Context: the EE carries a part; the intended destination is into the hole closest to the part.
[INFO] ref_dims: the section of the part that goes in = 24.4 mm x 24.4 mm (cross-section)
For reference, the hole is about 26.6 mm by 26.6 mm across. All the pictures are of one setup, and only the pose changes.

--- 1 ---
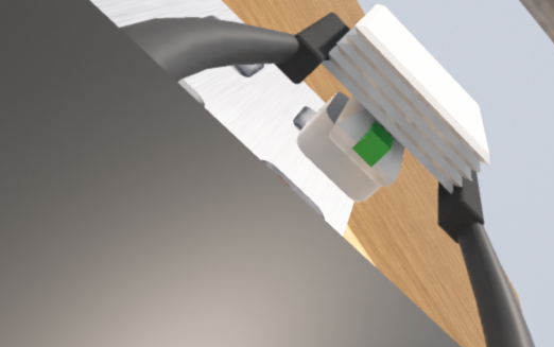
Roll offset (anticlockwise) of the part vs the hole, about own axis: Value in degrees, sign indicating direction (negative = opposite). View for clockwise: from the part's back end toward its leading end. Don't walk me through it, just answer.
0
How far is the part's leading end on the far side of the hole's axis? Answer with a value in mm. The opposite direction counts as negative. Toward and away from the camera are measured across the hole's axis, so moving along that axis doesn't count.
0
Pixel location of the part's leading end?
[334, 159]
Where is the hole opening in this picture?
[284, 204]

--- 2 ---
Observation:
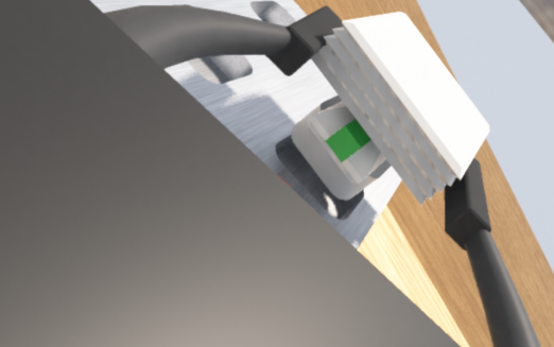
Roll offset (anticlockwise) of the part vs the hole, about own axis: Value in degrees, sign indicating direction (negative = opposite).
-3
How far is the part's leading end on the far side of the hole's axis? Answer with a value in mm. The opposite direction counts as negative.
3
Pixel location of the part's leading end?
[331, 155]
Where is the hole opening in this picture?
[322, 171]

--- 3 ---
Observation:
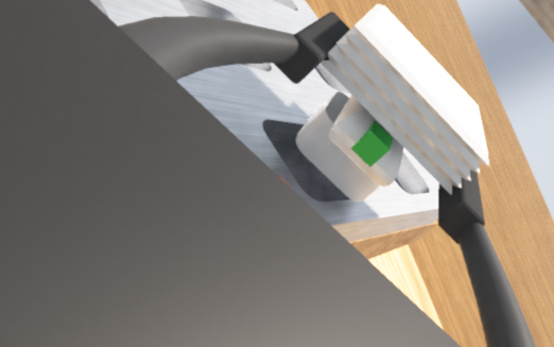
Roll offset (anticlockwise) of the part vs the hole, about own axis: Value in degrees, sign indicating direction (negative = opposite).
30
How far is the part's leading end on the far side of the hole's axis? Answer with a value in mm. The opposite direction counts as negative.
4
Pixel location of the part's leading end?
[333, 159]
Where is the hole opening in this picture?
[311, 160]

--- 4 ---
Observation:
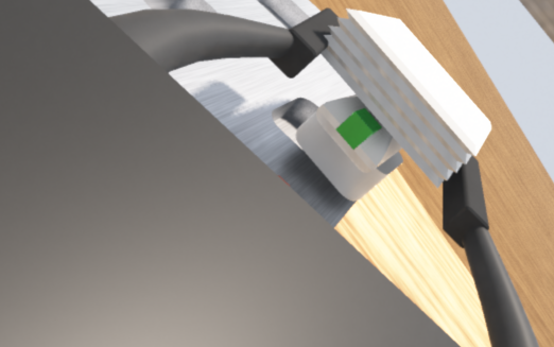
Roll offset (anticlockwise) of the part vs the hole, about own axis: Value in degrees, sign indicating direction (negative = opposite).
-5
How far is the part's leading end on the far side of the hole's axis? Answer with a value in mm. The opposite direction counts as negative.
-10
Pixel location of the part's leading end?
[335, 161]
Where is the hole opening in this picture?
[320, 135]

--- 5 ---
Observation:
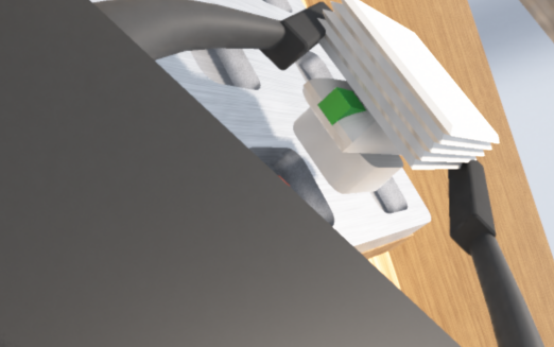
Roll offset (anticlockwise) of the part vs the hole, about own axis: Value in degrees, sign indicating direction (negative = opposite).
-1
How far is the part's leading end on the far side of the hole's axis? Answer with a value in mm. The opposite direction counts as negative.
3
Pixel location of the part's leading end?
[334, 159]
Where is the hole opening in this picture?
[293, 188]

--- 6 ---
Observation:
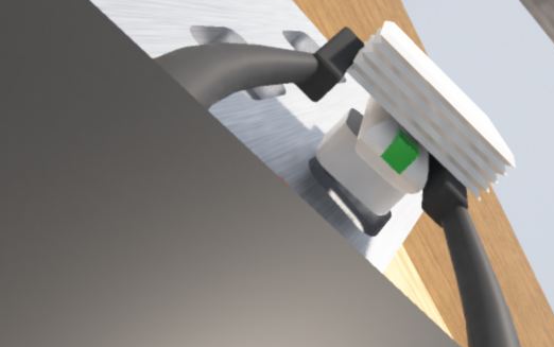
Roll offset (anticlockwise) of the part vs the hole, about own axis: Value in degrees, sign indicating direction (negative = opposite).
13
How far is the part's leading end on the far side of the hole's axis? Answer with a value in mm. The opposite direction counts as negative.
-3
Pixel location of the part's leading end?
[351, 175]
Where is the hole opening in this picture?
[352, 189]

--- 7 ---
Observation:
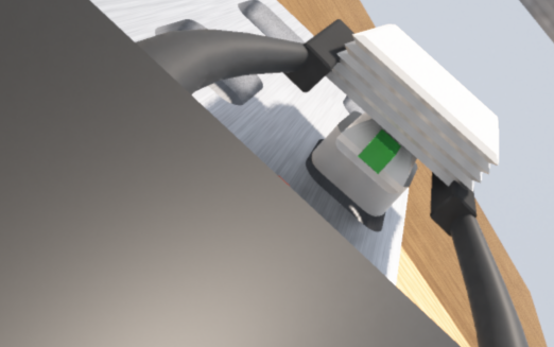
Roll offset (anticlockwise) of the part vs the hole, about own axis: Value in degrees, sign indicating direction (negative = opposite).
-7
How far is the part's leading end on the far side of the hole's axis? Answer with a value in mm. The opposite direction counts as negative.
2
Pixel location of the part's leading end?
[352, 176]
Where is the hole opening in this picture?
[349, 183]

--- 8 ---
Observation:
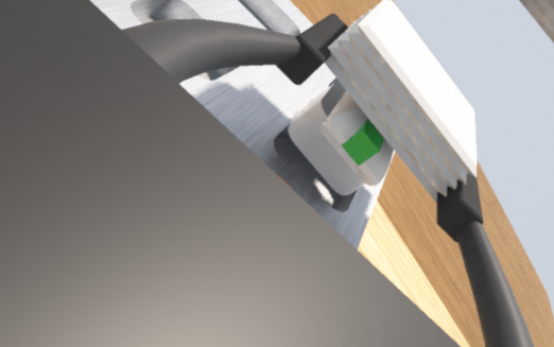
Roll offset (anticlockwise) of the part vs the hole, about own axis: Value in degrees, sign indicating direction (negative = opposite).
2
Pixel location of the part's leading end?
[324, 149]
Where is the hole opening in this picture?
[319, 163]
